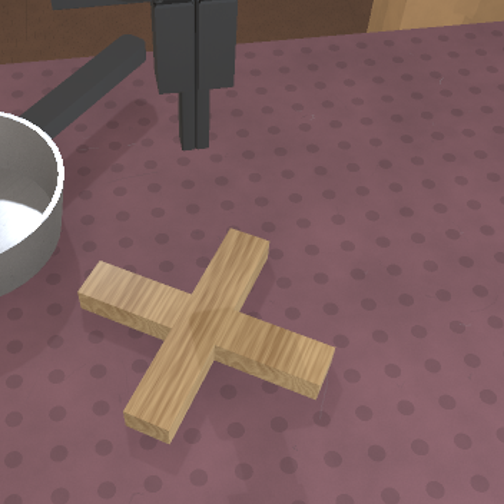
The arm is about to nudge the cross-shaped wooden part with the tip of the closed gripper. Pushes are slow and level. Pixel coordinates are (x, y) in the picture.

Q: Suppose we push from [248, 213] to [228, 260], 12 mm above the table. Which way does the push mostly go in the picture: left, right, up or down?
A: down

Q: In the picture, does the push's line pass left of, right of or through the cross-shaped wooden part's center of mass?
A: Through it

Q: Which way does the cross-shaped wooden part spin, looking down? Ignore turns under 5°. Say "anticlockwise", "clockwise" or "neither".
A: neither
